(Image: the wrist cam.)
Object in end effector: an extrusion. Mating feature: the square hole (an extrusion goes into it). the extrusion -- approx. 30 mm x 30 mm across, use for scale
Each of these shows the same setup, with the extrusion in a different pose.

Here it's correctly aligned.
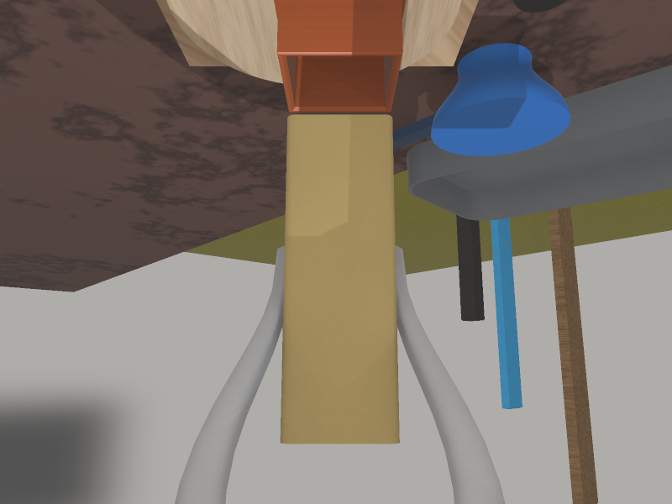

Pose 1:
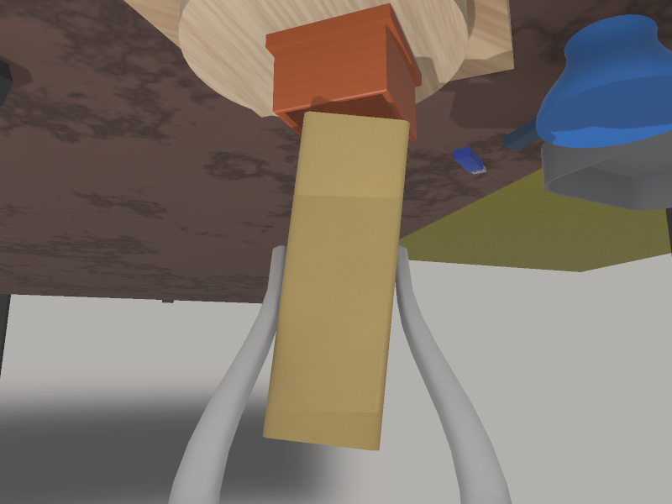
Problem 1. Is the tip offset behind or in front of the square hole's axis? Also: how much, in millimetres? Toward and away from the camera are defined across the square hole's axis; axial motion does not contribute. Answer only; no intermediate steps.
6 mm in front
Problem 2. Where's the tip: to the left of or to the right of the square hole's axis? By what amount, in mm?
2 mm right
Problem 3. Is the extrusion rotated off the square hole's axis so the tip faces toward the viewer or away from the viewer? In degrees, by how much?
2° toward
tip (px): [356, 136]
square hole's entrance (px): [348, 127]
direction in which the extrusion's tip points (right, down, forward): [0.11, -0.98, 0.16]

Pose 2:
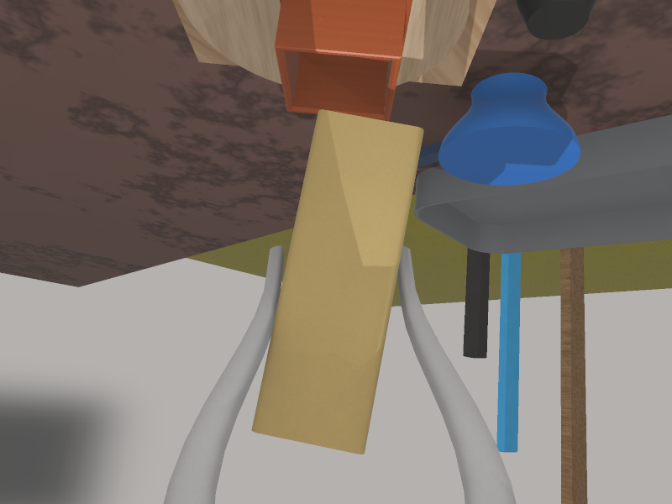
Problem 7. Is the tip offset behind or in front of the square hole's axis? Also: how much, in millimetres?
1 mm in front
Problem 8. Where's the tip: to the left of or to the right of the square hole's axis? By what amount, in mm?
11 mm right
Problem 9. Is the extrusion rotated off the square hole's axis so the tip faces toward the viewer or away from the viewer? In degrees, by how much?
8° toward
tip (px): [369, 136]
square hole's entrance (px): [337, 87]
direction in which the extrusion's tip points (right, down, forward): [0.19, -0.98, 0.11]
